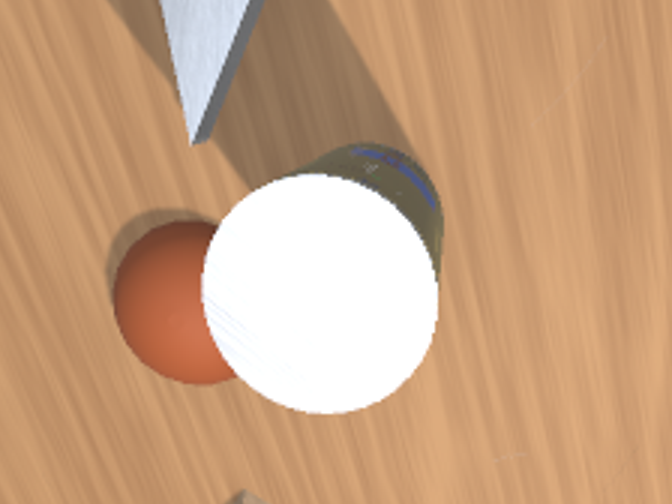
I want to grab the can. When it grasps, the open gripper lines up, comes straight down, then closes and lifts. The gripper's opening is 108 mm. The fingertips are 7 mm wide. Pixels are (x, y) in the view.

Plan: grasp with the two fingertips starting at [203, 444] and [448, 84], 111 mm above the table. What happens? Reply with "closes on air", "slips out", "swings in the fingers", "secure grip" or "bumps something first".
secure grip
